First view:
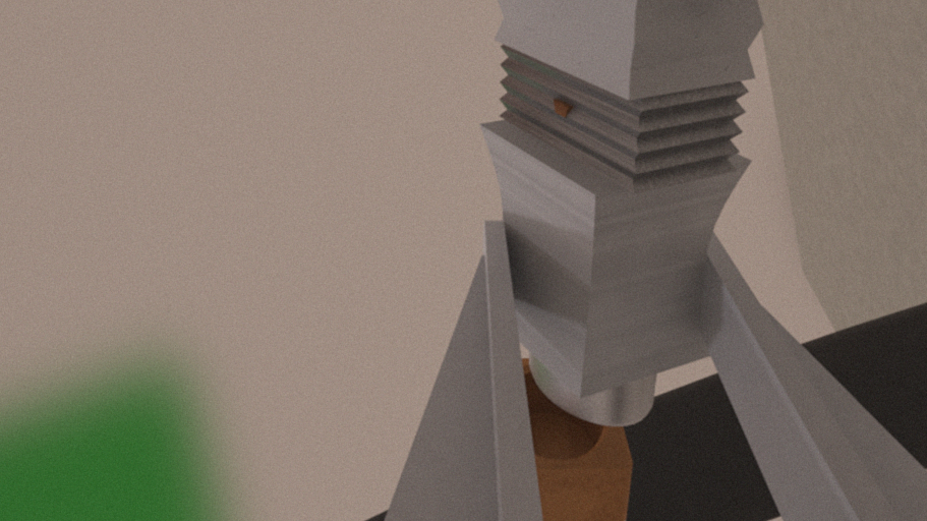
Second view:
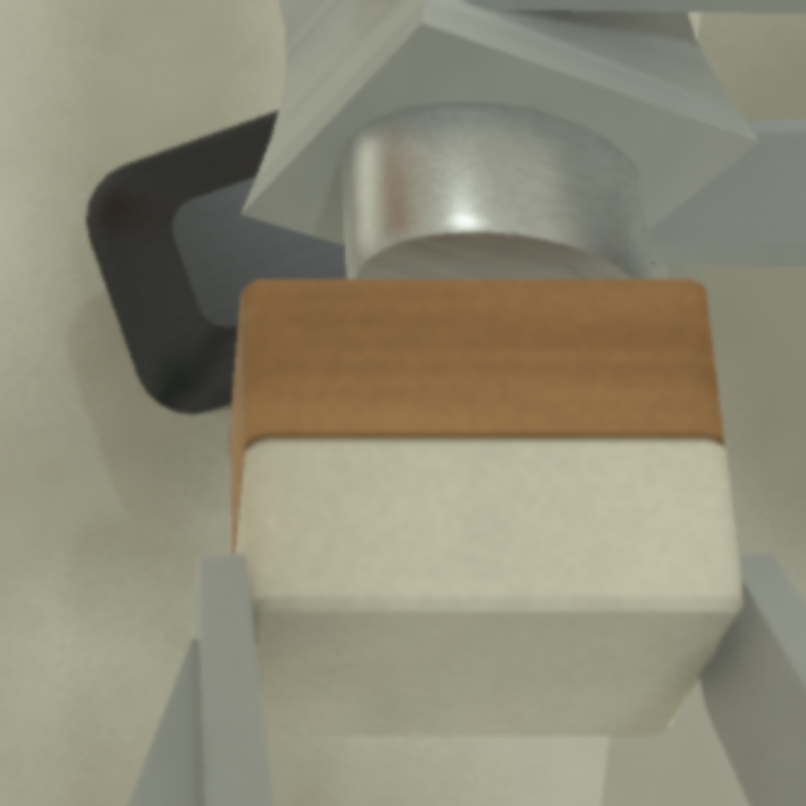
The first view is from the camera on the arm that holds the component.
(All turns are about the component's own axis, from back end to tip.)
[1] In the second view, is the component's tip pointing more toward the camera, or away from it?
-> Toward
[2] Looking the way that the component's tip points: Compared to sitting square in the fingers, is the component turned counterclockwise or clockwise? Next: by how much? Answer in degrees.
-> Counterclockwise, 26.8 deg
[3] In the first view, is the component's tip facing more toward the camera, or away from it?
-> Away
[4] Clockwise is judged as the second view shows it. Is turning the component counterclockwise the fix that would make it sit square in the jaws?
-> Yes
